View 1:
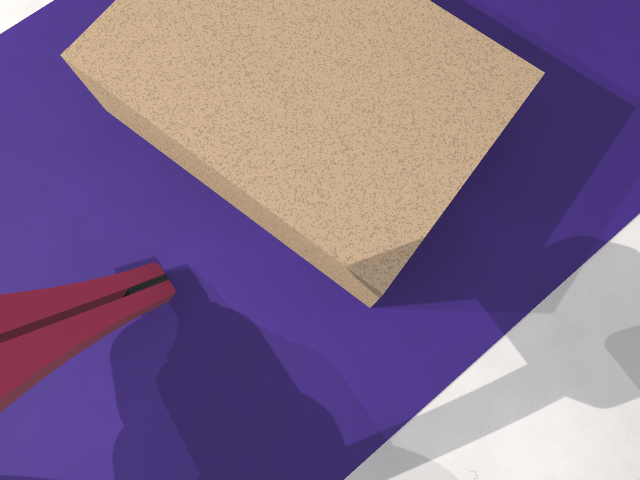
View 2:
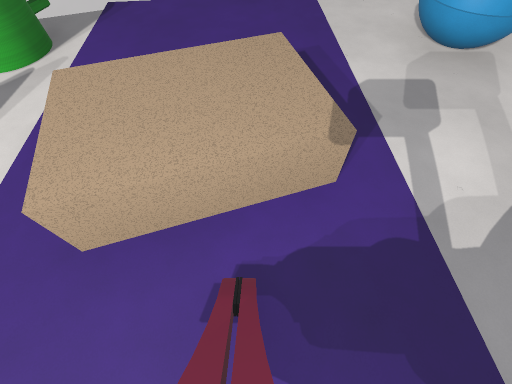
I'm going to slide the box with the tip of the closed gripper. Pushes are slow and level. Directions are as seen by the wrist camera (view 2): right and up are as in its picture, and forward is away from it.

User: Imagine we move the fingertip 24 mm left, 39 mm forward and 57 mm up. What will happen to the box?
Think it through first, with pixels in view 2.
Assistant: The push goes from (239, 283) to (206, 174).
In view 2, it goes mostly up.
The center of mass is at (195, 126). Projected to the push's height, it's at (200, 144).
The push's line passes through the center of mass.
Pushing up, through the center of mass, slides it with almost no turn.
Answer: It slides along with almost no turn.

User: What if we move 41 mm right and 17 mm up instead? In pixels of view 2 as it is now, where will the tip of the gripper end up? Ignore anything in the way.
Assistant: (321, 249)
